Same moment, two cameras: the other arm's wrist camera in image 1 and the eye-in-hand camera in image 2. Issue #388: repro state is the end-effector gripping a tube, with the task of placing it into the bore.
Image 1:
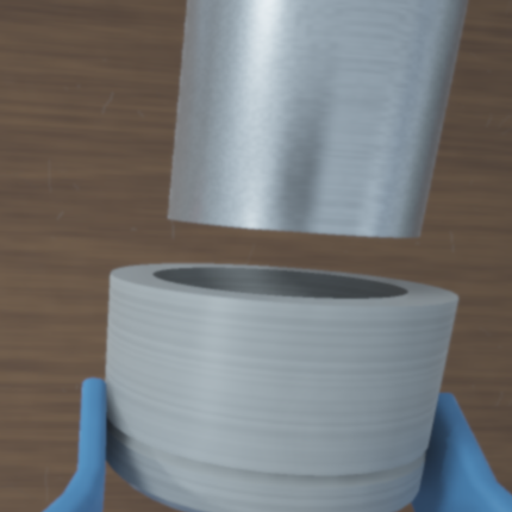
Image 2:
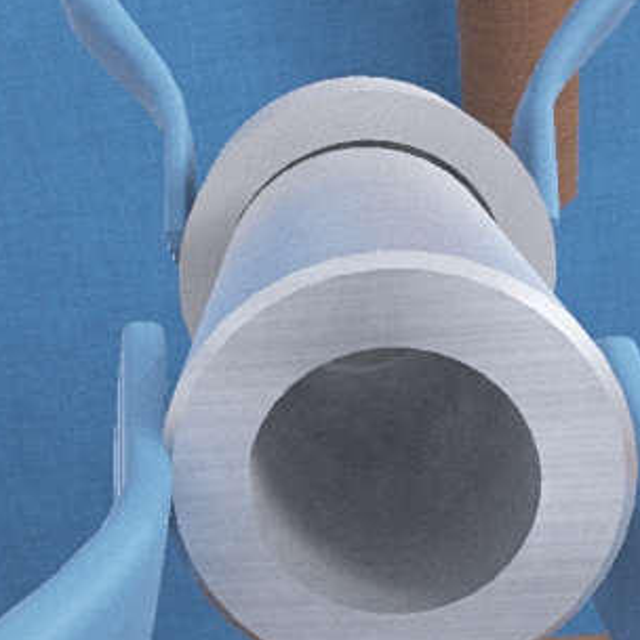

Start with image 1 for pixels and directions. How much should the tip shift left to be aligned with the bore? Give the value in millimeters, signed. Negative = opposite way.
0.9
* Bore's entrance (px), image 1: (275, 280)
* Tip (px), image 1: (288, 226)
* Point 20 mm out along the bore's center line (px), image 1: (294, 125)
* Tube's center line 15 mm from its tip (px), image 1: (306, 105)
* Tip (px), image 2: (360, 286)
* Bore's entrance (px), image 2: (363, 278)
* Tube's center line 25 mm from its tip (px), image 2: (369, 341)
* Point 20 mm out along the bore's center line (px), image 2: (373, 319)
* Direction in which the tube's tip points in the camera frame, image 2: [0.15, -0.28, 0.95]
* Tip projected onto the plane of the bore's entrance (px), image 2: (357, 272)
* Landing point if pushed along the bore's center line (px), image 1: (282, 281)
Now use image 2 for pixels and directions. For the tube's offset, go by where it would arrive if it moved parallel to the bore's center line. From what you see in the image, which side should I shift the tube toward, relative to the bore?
The right
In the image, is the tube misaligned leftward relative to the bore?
Yes
